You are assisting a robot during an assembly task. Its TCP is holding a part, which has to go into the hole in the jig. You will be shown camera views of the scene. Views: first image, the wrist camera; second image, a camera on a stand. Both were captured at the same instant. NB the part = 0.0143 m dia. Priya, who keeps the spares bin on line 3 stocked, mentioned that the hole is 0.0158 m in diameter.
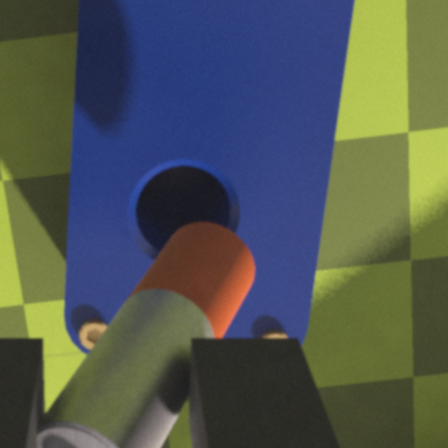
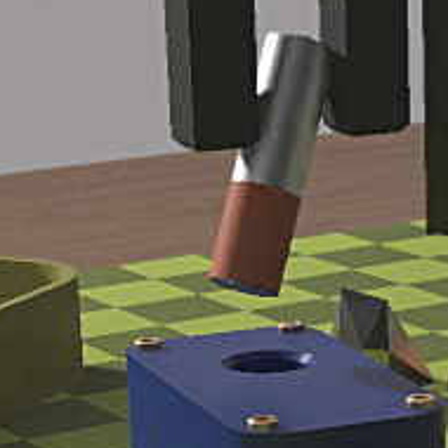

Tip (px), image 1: (210, 262)
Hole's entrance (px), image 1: (183, 214)
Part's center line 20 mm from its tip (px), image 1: (165, 333)
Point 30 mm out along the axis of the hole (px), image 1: (195, 278)
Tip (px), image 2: (243, 288)
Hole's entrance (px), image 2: (268, 361)
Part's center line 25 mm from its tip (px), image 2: (272, 166)
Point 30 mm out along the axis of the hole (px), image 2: (262, 211)
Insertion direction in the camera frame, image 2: [0.02, 0.95, 0.32]
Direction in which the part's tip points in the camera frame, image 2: [-0.23, 0.97, -0.05]
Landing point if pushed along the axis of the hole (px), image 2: (246, 360)
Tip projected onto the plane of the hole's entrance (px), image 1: (203, 232)
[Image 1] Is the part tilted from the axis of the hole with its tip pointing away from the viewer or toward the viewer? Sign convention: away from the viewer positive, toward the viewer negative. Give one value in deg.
-7
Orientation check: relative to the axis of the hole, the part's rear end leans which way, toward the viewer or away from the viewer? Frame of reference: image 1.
Away
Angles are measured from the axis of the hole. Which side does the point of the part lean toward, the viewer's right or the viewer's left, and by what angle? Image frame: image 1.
The viewer's right, 25°
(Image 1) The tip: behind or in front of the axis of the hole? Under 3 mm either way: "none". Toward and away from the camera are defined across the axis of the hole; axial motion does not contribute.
Behind
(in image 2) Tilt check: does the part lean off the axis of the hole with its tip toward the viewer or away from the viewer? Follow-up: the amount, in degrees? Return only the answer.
20° toward
